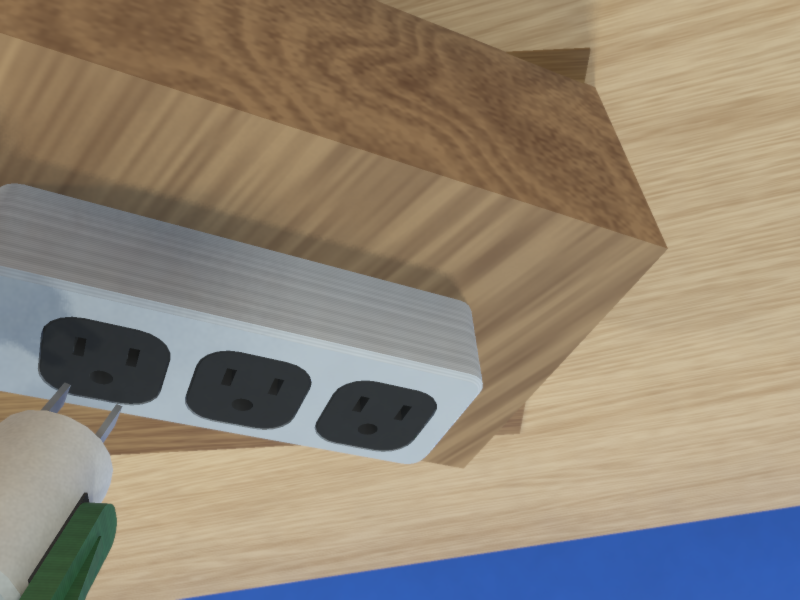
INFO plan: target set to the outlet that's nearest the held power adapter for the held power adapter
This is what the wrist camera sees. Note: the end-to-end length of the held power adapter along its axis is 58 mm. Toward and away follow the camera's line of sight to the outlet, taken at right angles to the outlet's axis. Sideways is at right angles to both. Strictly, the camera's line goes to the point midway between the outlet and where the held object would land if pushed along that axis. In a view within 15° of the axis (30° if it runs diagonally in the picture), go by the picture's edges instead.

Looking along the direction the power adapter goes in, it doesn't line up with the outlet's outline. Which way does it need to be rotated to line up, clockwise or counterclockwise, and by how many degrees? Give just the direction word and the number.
counterclockwise 4

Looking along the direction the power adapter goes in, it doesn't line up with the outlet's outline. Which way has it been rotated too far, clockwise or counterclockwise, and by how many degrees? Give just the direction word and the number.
clockwise 4

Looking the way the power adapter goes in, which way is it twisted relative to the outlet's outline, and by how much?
Clockwise, 4°

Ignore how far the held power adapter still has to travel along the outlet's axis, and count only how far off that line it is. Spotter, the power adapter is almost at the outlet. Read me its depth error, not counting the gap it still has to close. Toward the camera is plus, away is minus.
-2.4 mm

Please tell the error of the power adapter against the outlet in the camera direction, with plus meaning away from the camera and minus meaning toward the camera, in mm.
+2.4 mm

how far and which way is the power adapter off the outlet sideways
0.6 mm left

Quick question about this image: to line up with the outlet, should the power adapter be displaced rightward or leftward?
It should be displaced rightward.

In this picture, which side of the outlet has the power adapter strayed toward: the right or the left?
It has strayed toward the left.

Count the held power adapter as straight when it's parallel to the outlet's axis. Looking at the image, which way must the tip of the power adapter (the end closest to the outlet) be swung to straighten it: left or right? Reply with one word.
left

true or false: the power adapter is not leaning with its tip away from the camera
false
